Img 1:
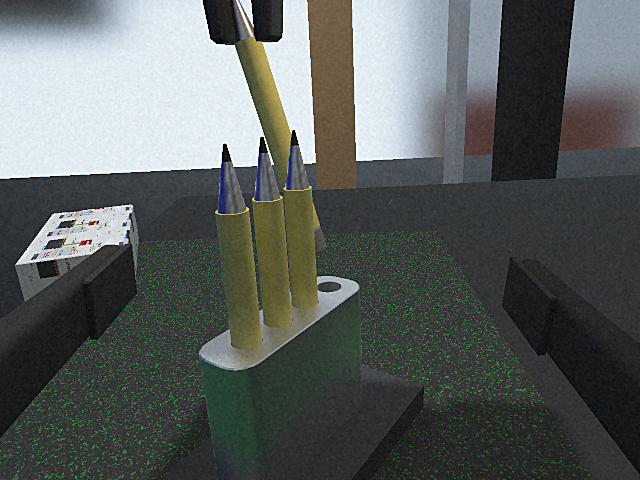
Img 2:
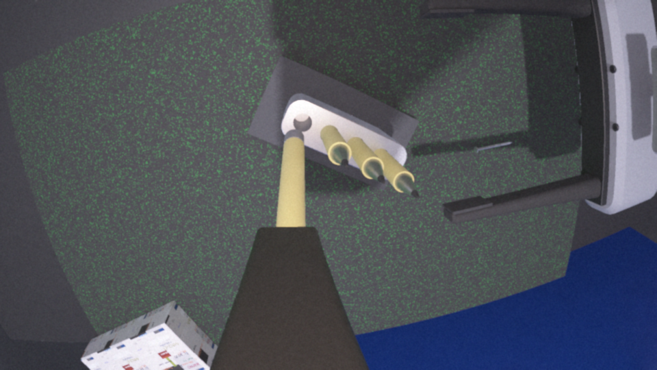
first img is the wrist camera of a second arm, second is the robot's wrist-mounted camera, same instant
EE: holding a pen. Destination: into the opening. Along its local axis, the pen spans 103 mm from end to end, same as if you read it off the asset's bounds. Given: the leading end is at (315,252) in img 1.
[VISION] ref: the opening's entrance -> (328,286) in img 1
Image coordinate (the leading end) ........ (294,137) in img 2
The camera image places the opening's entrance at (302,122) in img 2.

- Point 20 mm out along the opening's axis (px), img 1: (326,239)
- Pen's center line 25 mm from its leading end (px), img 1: (296,193)
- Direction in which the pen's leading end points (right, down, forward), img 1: [0.29, 0.92, 0.24]
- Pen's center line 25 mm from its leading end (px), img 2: (293,162)
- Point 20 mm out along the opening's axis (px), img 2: (303,128)
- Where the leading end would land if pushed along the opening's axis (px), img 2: (294,132)
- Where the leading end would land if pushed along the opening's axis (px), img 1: (317,281)

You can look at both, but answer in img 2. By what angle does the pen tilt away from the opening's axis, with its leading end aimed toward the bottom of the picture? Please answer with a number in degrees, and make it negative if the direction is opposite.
-15

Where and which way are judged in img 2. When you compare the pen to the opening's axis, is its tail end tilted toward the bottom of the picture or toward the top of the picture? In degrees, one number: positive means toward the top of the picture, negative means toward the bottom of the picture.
-15

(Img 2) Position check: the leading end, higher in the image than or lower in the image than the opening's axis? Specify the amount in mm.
5 mm lower

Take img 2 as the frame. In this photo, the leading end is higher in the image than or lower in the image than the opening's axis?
Lower

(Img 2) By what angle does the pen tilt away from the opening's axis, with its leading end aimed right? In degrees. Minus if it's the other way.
+2

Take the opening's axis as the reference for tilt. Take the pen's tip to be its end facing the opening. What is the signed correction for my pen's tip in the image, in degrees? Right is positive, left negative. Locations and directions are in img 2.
-2°

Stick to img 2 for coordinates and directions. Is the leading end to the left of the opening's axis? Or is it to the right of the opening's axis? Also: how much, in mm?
5 mm left

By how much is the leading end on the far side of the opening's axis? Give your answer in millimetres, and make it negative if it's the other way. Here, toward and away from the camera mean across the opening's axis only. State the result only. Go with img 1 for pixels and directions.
+5

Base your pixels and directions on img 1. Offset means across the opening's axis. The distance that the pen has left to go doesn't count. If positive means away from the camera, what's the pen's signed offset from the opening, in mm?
+5 mm

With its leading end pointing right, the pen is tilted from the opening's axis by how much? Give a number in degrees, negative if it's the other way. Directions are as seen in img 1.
+14
